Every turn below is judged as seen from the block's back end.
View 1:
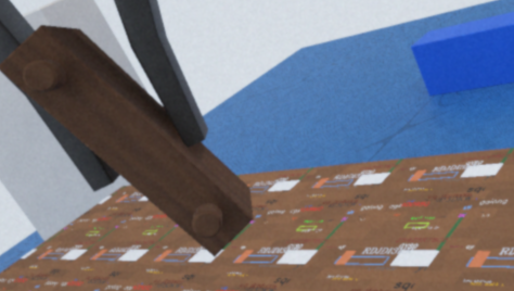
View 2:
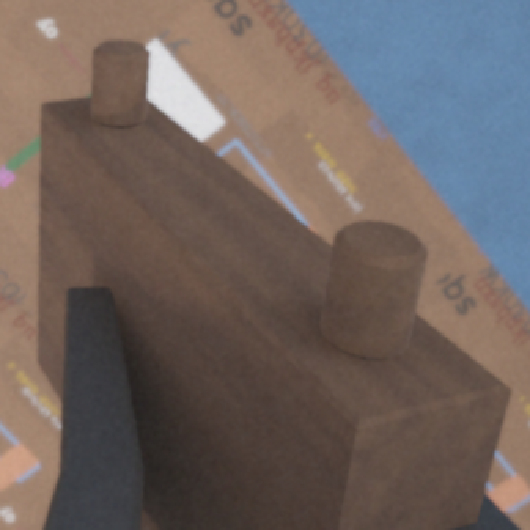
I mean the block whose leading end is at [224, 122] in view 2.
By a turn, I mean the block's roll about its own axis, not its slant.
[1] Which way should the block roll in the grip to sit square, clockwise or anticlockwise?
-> Anticlockwise
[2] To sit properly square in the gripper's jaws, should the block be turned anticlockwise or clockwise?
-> Anticlockwise
